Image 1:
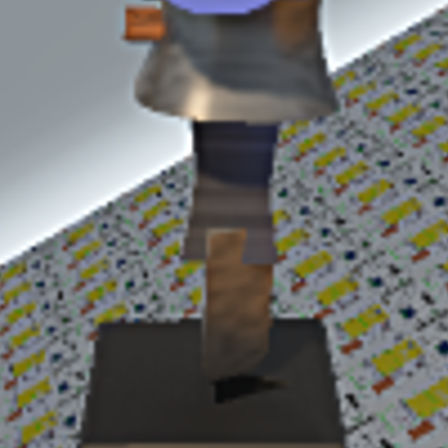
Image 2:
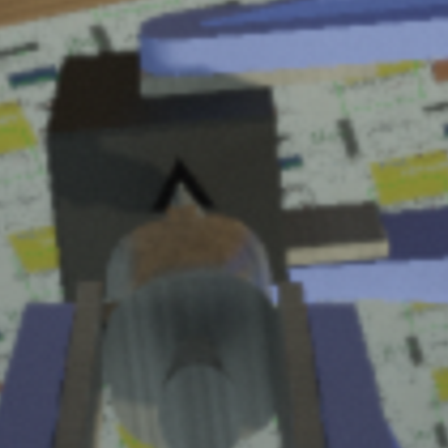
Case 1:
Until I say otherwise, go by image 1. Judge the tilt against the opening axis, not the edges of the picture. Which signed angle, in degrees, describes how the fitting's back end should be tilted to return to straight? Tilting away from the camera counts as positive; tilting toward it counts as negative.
+2°

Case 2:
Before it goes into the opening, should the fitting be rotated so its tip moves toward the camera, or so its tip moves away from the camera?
It should be rotated so its tip moves toward the camera.

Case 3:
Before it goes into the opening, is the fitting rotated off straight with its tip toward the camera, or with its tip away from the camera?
It's rotated with its tip away from the camera.

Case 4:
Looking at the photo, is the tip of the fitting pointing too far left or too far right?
It's pointing too far left.

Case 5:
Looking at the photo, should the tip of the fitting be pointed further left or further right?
It should be pointed further right.

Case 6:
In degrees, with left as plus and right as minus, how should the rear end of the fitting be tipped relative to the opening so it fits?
+3°

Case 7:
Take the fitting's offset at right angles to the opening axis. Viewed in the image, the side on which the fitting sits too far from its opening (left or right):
Left

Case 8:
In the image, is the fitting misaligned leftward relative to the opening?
Yes
